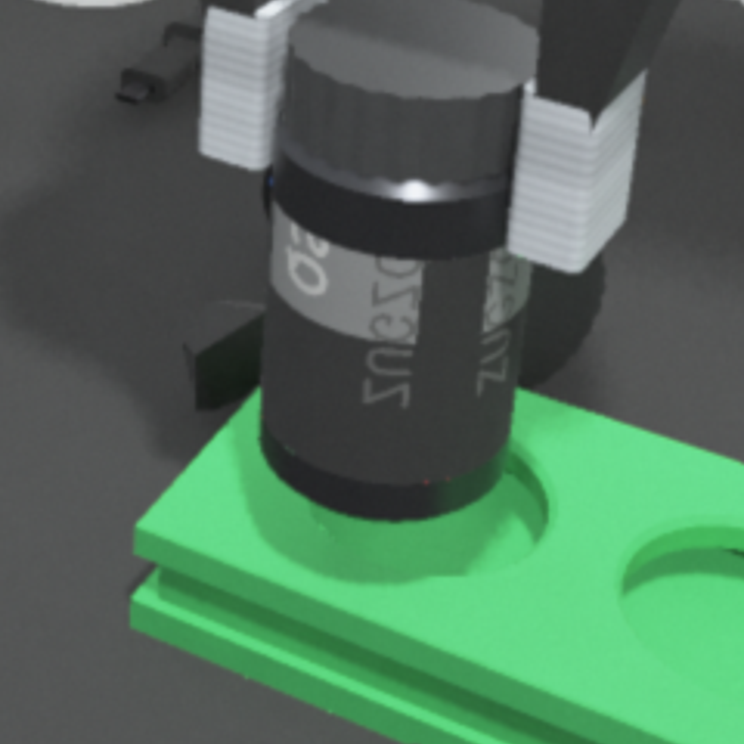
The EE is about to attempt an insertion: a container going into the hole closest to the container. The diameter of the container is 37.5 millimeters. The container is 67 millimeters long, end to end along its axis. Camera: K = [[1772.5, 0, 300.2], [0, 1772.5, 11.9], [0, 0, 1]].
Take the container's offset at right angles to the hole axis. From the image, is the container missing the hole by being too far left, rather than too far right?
Yes

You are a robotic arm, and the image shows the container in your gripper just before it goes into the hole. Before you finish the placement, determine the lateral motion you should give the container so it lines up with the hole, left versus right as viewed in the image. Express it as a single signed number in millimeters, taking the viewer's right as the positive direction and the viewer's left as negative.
+7.7 mm

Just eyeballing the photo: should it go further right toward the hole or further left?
It should go further right.

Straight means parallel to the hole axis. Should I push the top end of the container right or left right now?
Right

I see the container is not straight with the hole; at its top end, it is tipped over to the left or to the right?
It is tipped to the left.

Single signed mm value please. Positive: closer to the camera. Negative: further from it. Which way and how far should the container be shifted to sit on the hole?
-13.4

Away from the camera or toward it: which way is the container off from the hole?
toward

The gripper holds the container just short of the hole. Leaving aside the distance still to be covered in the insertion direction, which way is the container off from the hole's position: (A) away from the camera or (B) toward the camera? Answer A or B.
B
